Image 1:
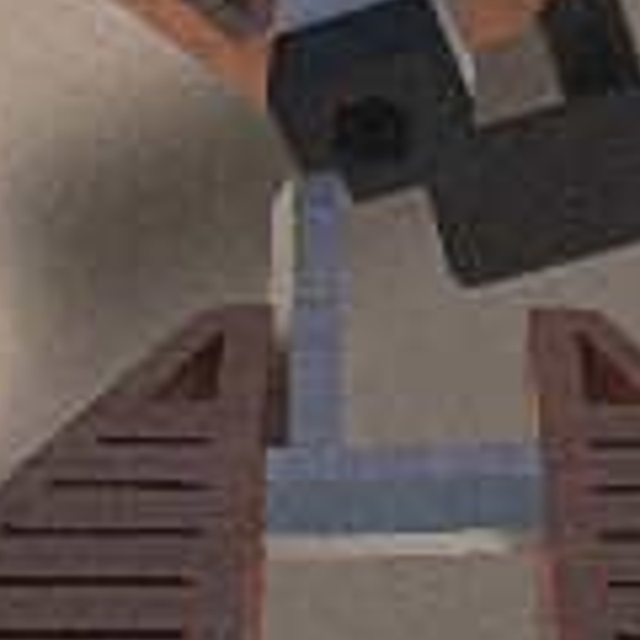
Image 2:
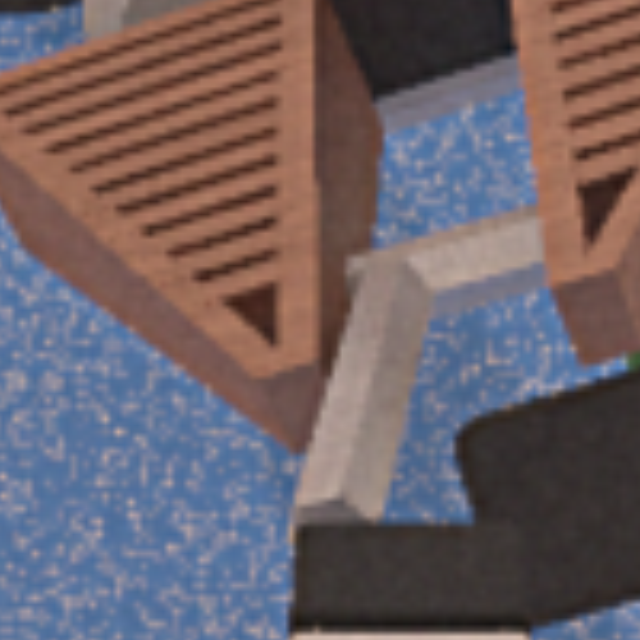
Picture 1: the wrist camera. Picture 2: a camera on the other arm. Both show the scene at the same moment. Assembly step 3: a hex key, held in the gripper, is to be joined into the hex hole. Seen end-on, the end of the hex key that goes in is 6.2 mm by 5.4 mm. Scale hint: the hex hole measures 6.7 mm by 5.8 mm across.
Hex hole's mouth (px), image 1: (371, 134)
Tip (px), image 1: (314, 203)
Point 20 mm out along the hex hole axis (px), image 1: (364, 304)
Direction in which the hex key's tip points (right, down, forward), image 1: [-0.04, -0.40, 0.91]
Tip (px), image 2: (332, 533)
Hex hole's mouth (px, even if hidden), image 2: (409, 601)
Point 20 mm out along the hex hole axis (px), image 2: (409, 409)
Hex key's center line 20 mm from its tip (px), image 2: (372, 386)
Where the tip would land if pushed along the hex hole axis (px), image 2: (330, 592)
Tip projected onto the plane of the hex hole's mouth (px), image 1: (317, 158)
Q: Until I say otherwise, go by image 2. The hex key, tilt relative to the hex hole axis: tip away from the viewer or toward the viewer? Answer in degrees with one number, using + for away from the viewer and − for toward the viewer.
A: -7
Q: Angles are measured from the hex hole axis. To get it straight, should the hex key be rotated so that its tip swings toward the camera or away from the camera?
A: Away from the camera
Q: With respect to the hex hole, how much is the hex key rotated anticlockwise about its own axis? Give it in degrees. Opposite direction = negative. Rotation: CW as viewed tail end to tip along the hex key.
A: -20
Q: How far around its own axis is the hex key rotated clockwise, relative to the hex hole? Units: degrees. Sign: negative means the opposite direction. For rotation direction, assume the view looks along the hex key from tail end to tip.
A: 20
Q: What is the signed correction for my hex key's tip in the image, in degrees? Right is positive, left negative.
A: 6°
